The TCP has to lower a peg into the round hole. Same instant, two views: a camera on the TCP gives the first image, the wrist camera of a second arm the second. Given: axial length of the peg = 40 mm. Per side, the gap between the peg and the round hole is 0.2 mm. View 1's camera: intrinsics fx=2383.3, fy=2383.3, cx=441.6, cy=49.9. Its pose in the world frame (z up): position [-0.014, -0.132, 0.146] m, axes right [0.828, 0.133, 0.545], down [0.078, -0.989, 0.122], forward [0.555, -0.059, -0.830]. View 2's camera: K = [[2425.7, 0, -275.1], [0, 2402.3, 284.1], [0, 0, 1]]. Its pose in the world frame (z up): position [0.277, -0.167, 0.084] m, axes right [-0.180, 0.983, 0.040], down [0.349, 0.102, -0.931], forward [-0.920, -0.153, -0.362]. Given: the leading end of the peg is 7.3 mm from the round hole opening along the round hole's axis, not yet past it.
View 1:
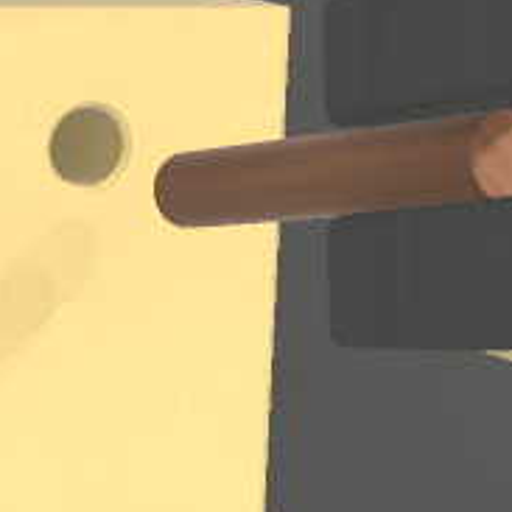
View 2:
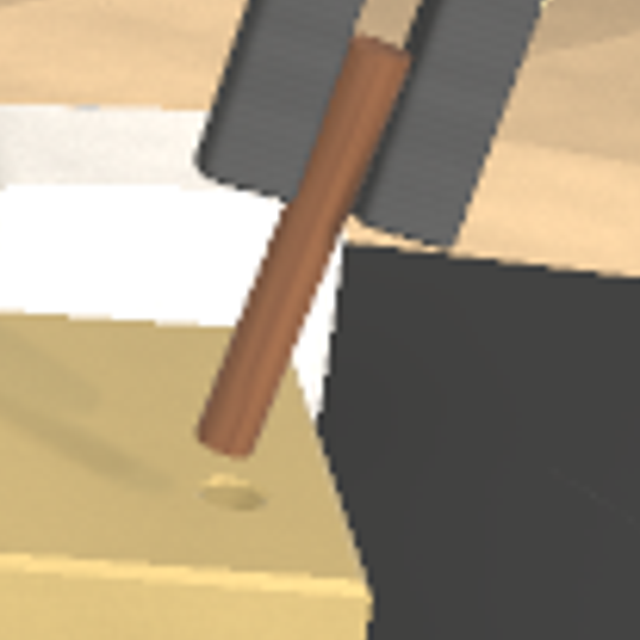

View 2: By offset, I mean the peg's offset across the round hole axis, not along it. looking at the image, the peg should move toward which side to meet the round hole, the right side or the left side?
the right side
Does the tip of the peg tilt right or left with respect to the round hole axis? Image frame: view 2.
Left
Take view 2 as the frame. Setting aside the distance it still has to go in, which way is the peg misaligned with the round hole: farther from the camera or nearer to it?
Nearer
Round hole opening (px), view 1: [89, 147]
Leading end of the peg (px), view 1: [187, 190]
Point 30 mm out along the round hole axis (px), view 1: [286, 220]
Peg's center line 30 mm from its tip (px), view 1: [416, 165]
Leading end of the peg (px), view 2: [223, 442]
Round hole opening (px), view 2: [232, 493]
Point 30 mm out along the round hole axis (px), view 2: [271, 197]
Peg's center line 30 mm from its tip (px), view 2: [339, 150]
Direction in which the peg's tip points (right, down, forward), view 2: [-0.25, 0.88, 0.40]
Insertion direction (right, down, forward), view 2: [-0.04, 0.93, 0.36]
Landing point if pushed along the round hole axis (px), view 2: [214, 513]
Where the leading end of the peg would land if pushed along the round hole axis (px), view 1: [143, 173]
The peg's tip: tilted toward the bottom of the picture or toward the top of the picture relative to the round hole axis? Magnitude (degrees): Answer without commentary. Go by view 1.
Down, 12°
